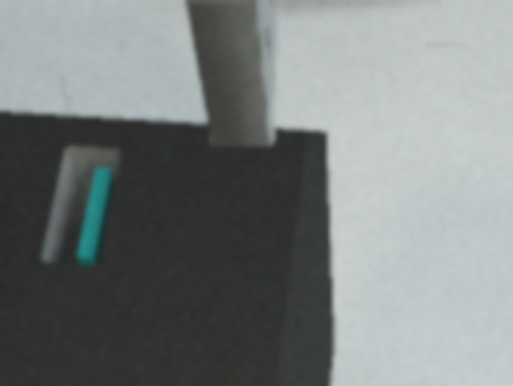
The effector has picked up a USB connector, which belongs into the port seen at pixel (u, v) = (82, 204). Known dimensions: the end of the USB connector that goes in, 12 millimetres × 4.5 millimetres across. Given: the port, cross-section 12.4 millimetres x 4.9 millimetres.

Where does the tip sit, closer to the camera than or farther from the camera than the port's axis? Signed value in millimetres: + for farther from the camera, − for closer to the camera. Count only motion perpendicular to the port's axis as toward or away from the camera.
-4.4
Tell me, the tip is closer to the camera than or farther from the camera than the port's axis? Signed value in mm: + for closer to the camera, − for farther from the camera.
4.4
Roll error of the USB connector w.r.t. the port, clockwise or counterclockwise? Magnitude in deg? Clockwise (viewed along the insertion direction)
counterclockwise, 4 deg
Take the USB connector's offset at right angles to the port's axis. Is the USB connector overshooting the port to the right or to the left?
right
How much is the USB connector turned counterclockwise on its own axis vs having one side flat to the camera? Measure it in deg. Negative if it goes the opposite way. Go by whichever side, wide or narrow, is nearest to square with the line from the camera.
-8
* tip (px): (245, 82)
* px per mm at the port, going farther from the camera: 9.3
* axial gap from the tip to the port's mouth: 12.6 mm
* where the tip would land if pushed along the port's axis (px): (261, 211)
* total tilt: 2 deg
